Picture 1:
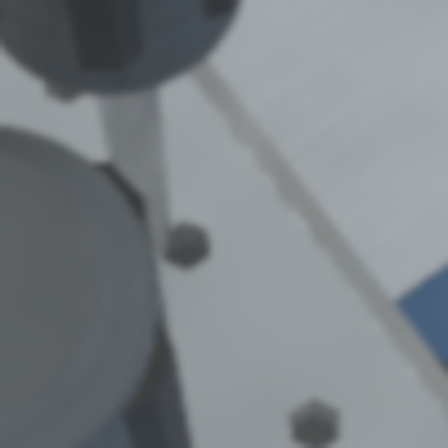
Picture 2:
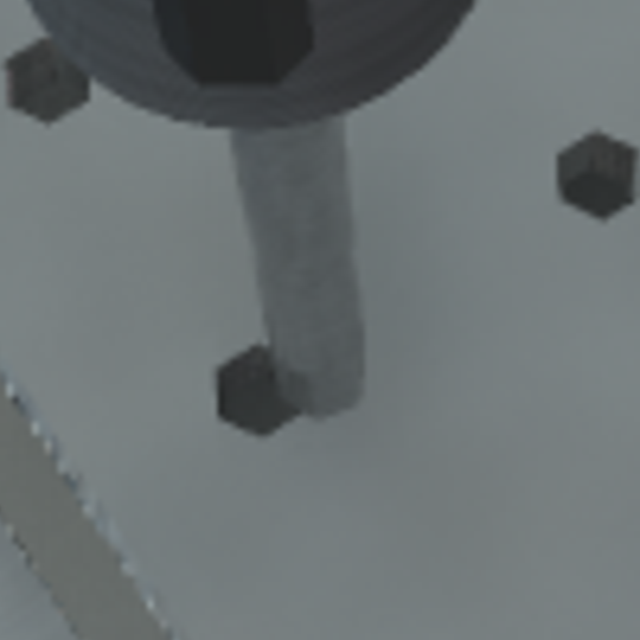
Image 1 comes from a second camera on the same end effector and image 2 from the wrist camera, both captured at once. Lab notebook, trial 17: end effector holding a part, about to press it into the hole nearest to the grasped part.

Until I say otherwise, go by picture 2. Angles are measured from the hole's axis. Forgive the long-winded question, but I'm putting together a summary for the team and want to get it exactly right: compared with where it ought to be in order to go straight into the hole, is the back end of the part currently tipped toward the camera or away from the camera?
Away
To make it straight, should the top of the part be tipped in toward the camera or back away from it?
It should be tipped 2 degrees in toward the camera.
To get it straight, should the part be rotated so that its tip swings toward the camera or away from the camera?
Away from the camera
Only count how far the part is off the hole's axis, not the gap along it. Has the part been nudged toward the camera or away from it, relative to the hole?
Toward it
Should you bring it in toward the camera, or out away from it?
Out away from it
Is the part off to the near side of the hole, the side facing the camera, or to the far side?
near
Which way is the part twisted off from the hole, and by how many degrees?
Clockwise, 11°
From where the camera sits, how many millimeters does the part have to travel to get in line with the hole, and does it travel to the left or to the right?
4.4 mm, to the left
